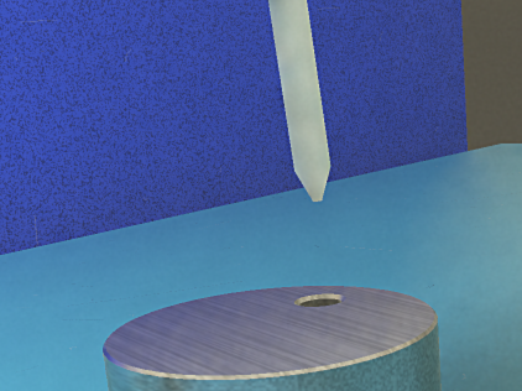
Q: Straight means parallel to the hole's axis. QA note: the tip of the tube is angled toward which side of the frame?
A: Right

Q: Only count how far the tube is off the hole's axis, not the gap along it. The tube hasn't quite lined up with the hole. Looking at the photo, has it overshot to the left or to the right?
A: It has overshot to the right.
